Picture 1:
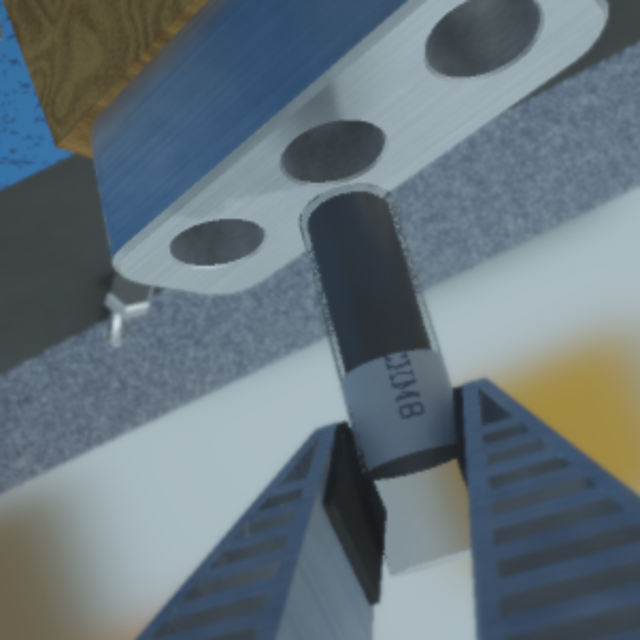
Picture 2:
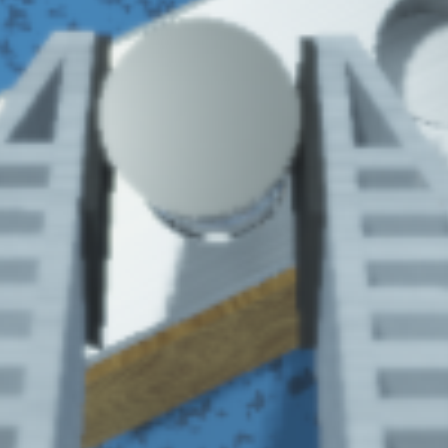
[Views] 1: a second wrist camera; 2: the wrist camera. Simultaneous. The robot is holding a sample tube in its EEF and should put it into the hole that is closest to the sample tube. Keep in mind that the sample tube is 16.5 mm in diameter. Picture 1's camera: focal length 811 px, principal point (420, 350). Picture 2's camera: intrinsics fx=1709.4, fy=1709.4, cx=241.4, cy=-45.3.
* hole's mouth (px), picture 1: (334, 155)
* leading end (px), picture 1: (345, 208)
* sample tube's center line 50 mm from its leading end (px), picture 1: (428, 499)
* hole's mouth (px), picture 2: (213, 166)
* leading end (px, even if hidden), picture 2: (215, 164)
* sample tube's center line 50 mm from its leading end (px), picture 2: (203, 125)
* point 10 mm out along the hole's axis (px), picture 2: (210, 160)
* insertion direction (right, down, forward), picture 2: [0.01, 0.19, 0.98]
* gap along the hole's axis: 10.6 mm
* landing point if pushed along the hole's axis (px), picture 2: (218, 170)
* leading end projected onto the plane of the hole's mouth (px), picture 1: (330, 155)

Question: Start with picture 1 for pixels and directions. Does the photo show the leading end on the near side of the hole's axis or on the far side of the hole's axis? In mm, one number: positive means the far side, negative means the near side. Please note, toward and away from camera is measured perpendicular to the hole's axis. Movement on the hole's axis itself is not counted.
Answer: -0.4

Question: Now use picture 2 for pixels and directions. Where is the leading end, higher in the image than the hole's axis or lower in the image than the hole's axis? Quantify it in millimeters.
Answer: lower, 0.5 mm

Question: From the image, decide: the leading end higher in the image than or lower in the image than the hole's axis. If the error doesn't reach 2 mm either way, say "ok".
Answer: ok
